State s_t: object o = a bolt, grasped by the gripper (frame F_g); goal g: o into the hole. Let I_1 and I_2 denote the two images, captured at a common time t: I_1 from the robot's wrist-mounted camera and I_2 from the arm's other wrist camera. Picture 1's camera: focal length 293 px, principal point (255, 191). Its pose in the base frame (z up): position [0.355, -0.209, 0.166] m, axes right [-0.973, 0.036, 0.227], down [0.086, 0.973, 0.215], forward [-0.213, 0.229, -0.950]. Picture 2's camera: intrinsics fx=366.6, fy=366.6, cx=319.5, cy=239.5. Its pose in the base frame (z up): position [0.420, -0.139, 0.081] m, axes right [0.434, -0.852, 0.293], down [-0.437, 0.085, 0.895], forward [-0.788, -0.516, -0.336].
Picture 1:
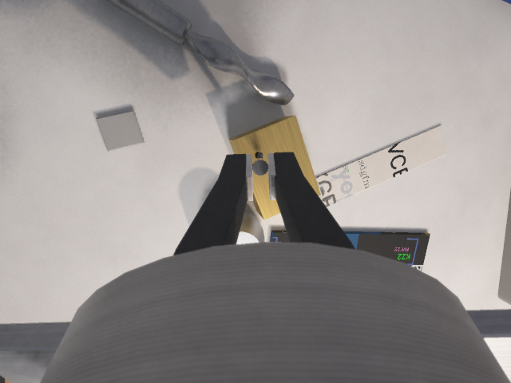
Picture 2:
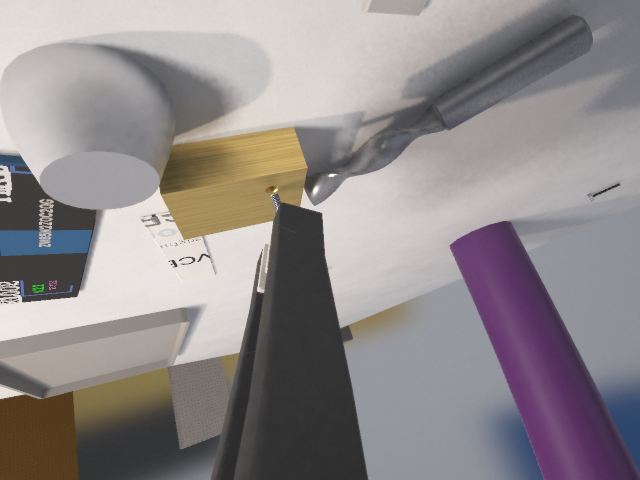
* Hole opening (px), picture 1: (258, 155)
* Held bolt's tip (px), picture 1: (259, 155)
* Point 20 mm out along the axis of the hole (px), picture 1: (269, 159)
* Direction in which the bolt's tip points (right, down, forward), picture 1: [0.01, -0.33, 0.94]
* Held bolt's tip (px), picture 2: (274, 195)
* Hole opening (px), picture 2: (271, 189)
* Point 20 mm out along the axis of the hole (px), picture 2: (287, 240)
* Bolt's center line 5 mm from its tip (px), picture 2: (277, 206)
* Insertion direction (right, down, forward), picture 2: [-0.29, -0.90, 0.34]
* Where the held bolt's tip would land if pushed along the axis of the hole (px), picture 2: (272, 189)
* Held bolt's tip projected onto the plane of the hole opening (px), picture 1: (258, 154)
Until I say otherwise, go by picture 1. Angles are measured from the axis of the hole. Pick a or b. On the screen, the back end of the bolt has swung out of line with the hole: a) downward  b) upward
a
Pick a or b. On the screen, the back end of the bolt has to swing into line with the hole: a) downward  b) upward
b
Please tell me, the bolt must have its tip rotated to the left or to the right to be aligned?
To the left.
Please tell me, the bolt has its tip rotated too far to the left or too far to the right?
Too far to the right.
